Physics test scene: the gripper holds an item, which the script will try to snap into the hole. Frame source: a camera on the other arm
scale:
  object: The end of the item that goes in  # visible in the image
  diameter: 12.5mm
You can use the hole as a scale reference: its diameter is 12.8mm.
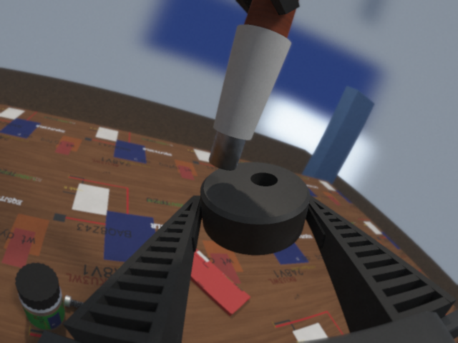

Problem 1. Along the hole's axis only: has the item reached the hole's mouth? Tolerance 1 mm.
no
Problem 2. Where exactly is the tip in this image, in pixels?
(222, 164)
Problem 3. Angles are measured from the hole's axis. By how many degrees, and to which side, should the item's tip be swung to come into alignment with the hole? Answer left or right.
16.6 degrees, right
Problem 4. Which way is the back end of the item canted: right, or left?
It's canted right.
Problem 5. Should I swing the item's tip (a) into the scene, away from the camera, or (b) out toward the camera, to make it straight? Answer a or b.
a
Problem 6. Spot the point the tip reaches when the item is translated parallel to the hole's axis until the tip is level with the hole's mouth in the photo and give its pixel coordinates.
(222, 182)
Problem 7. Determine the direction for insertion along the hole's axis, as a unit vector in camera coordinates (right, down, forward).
[0.00, 0.88, 0.48]
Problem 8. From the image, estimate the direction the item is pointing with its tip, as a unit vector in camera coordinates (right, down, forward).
[-0.30, 0.89, 0.34]
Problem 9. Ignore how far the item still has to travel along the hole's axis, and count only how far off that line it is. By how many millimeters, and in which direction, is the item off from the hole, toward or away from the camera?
4.5 mm toward the camera
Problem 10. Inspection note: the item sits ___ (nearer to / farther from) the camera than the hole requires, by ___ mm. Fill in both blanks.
Nearer to, 4.5 mm
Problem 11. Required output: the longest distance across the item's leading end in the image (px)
28
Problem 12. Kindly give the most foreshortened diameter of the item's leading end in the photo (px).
9
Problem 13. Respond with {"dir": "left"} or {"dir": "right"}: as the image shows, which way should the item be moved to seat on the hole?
{"dir": "right"}
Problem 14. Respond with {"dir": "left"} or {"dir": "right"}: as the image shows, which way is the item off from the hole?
{"dir": "left"}
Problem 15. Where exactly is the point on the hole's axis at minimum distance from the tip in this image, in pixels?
(265, 161)
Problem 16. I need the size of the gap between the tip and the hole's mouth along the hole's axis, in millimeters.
9.2
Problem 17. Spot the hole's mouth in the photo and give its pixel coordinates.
(264, 179)
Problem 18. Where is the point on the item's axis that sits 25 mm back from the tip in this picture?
(240, 108)
